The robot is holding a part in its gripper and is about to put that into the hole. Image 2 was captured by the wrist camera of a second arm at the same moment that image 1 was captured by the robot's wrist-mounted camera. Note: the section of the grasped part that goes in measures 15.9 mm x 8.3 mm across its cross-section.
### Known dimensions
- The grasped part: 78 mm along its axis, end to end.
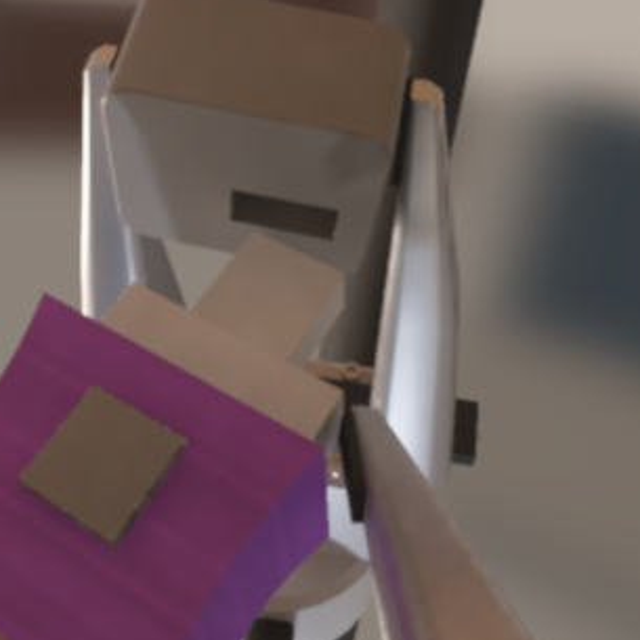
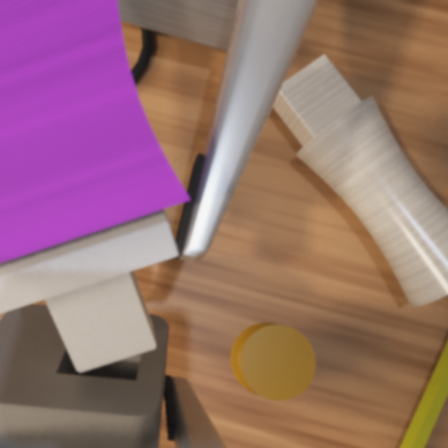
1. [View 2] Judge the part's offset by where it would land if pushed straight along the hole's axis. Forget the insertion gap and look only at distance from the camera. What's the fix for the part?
Move it away from the camera.
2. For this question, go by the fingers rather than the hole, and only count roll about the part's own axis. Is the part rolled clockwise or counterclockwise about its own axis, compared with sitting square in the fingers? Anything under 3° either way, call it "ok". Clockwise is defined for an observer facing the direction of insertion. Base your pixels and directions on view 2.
counterclockwise
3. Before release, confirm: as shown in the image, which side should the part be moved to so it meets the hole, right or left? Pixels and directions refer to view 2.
Left
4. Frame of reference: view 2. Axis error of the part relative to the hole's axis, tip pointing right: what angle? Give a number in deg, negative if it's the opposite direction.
20
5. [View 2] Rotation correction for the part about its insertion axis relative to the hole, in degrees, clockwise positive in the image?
+9
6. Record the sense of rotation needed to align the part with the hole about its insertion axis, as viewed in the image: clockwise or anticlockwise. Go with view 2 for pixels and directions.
clockwise
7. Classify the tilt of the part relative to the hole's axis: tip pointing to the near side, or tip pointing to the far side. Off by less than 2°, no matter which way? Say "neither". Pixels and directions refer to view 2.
near side
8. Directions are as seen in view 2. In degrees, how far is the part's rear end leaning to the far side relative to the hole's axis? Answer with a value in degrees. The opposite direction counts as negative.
4
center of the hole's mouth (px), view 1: [282, 215]
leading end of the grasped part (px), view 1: [300, 267]
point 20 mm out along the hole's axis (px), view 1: [255, 333]
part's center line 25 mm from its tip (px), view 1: [206, 397]
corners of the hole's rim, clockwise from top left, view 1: [230, 189], [339, 210], [332, 241], [229, 220]
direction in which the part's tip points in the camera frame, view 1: [0.53, -0.69, 0.49]
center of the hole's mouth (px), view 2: [99, 363]
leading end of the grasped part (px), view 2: [117, 350]
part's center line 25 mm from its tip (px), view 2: [71, 235]
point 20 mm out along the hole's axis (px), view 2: [100, 278]
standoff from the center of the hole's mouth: 6 mm
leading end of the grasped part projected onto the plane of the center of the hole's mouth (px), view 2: [116, 375]
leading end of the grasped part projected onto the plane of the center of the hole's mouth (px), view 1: [307, 232]
